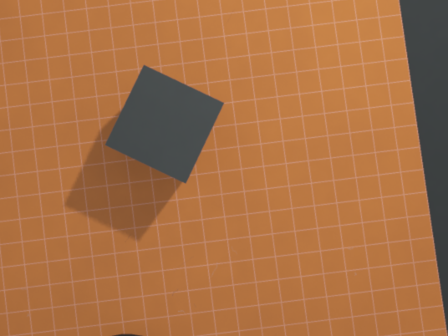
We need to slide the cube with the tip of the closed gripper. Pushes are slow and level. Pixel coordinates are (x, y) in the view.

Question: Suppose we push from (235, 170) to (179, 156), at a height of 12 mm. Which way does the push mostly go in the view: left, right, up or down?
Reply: left

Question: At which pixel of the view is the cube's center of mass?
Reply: (166, 127)

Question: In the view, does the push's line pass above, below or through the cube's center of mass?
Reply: Below it

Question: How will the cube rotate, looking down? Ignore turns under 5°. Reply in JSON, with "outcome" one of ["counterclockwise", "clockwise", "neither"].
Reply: {"outcome": "clockwise"}
